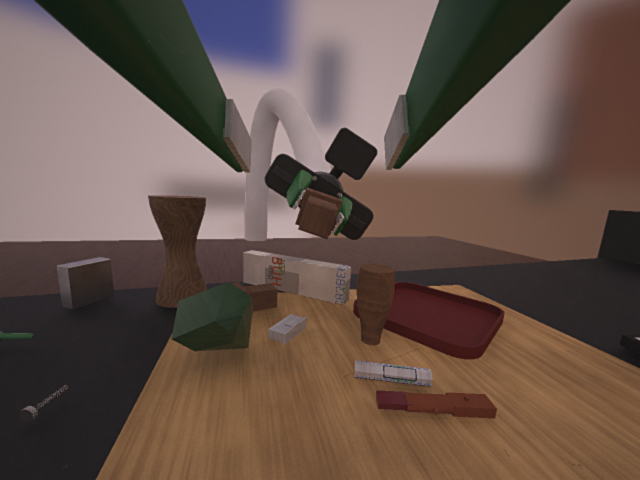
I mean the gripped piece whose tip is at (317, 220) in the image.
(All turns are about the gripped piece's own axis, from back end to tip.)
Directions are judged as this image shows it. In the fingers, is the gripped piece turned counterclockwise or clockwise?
Counterclockwise

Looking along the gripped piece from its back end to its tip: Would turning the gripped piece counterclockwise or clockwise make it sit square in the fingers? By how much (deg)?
Counterclockwise, 14 degrees

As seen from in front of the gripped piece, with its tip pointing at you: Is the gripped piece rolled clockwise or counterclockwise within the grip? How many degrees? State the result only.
Counterclockwise, 14 degrees
